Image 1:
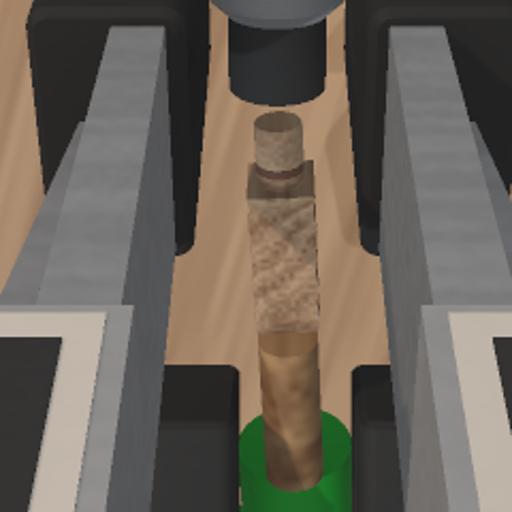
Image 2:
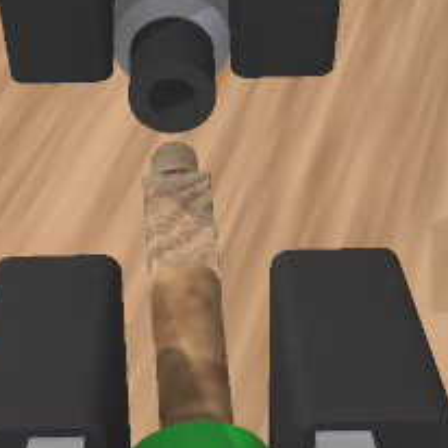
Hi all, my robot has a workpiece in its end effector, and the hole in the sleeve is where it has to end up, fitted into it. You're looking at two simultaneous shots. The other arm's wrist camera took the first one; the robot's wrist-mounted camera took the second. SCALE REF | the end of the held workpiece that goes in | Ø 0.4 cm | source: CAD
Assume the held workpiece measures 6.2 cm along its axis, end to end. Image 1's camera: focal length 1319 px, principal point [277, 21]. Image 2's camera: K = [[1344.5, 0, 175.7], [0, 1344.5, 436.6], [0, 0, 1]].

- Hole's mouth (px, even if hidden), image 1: [277, 85]
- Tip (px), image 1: [277, 121]
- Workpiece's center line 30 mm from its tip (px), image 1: [293, 417]
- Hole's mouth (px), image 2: [172, 98]
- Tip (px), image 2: [174, 159]
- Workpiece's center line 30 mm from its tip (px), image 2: [195, 434]
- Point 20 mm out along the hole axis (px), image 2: [173, 260]
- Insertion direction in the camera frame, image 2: [-0.01, -0.78, 0.62]
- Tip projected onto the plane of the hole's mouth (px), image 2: [173, 125]
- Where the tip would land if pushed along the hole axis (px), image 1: [277, 70]
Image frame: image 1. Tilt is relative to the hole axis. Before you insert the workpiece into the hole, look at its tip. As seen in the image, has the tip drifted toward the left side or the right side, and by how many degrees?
The left side, 3 degrees
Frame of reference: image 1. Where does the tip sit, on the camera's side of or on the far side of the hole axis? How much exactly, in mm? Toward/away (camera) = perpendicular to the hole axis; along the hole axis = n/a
Far side, 3 mm
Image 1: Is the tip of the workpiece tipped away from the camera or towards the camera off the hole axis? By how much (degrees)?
Towards, 1°
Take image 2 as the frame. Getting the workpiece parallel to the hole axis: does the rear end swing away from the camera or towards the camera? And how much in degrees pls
Towards, 1°
